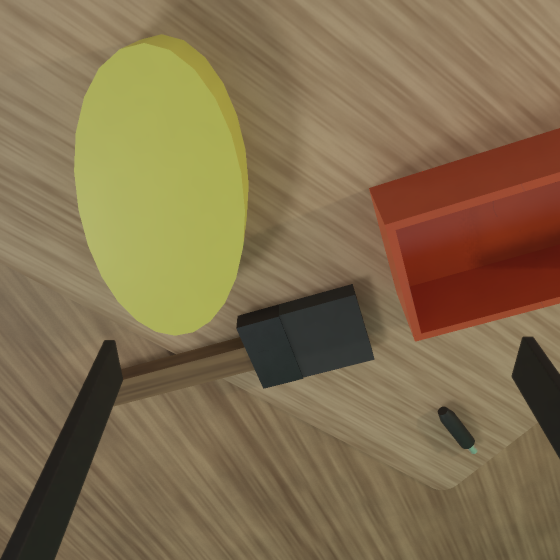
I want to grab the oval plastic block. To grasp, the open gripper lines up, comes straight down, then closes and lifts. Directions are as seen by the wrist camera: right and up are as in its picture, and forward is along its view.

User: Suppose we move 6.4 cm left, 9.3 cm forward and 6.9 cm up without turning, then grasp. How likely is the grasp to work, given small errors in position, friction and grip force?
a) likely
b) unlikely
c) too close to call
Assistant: c
